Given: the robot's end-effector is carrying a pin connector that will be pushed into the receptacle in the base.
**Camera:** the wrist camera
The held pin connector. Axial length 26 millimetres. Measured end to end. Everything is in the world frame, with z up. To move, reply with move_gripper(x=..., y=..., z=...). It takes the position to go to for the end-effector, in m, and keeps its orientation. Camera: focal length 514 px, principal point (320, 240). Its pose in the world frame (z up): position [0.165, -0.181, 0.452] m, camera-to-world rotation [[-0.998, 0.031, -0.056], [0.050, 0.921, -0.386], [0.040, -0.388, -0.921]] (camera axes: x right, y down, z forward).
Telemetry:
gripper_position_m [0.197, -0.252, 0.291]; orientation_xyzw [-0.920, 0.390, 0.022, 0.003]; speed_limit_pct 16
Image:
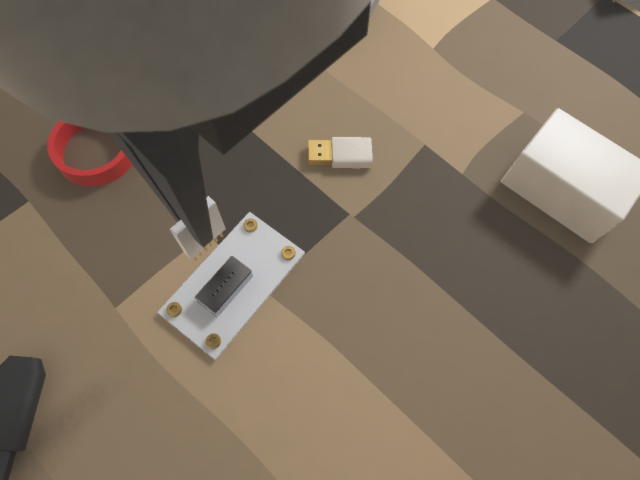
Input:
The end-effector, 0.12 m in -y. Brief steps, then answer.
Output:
Now at [0.197, -0.252, 0.291]
Move by [0.000, -0.120, 0.000]
x: 0.197 + 0.000 = 0.197
y: -0.252 - 0.120 = -0.372
z: 0.291 + 0.000 = 0.291
Final answer: move_gripper(x=0.197, y=-0.372, z=0.291)
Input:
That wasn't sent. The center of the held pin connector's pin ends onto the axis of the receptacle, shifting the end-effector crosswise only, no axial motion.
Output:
move_gripper(x=0.197, y=-0.251, z=0.291)
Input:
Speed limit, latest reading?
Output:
16%
